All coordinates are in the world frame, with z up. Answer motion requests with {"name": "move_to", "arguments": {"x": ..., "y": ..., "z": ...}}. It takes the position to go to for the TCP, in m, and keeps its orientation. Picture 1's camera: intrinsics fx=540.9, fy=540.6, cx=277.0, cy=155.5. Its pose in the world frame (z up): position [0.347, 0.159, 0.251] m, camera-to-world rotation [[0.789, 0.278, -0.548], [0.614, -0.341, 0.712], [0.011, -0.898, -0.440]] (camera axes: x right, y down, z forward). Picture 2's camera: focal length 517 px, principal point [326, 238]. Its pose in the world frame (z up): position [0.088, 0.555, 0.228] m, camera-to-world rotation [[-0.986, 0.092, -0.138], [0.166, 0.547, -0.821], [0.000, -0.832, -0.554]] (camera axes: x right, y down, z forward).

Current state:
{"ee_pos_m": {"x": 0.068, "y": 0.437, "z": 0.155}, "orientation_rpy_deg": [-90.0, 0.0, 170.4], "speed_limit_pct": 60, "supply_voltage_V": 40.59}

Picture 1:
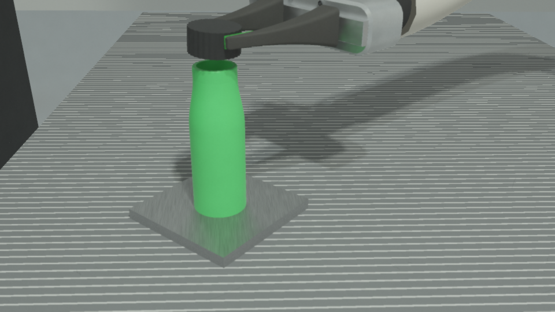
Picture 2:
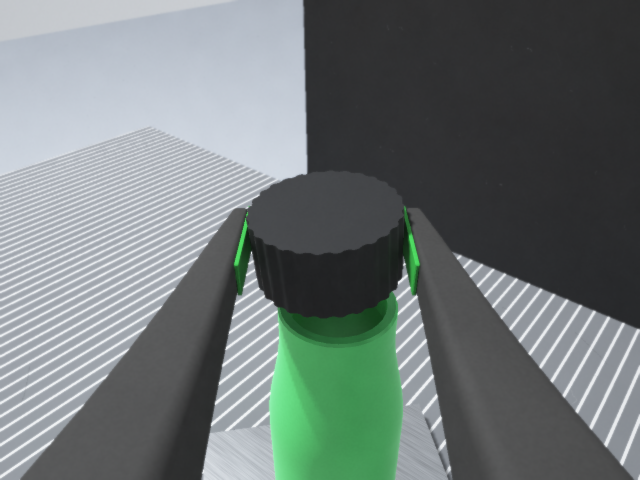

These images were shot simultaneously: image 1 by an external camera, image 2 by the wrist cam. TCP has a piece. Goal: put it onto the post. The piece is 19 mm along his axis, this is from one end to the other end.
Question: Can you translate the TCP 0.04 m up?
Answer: {"name": "move_to", "arguments": {"x": 0.068, "y": 0.437, "z": 0.195}}
